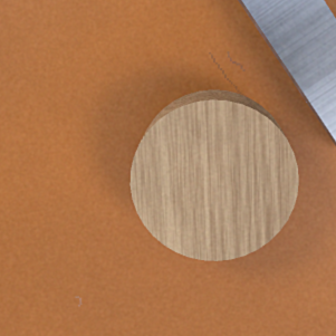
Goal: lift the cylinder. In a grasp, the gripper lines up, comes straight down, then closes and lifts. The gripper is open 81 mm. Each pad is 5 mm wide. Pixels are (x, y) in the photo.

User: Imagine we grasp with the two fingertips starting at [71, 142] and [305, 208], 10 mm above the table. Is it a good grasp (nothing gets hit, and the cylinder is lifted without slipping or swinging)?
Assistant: Yes
